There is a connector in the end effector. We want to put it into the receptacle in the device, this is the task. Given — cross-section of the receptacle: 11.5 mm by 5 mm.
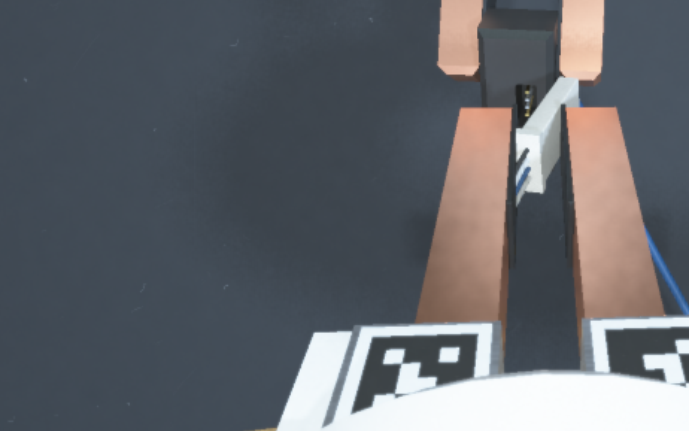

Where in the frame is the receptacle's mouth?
[526, 106]

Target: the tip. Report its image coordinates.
[569, 99]

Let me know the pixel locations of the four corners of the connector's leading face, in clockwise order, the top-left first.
[559, 76], [578, 77], [580, 122], [561, 120]

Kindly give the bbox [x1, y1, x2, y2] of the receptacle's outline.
[515, 84, 537, 128]

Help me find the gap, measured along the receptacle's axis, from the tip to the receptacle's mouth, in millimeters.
5.7

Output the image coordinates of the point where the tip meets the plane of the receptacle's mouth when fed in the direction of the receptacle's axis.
[571, 88]

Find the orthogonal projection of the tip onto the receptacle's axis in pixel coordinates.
[523, 117]

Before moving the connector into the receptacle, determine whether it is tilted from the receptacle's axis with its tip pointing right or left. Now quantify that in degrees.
12° right

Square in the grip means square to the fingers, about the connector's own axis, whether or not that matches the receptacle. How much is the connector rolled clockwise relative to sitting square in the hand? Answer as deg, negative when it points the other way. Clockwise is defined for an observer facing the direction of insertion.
-3

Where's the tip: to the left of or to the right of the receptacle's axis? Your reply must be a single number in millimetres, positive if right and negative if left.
9.5

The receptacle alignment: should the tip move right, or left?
left

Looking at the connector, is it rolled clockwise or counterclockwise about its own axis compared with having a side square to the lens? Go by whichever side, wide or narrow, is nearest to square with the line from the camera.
counterclockwise

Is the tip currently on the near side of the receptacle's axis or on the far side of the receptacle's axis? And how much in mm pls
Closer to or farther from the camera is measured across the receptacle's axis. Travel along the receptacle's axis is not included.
7.0 mm to the near side

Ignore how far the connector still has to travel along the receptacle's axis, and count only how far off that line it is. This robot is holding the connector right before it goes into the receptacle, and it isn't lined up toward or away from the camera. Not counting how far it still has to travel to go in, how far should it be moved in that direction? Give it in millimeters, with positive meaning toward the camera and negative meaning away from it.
-7.0 mm

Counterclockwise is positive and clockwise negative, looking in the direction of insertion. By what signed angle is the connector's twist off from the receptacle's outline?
+3°

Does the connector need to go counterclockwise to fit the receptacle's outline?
No
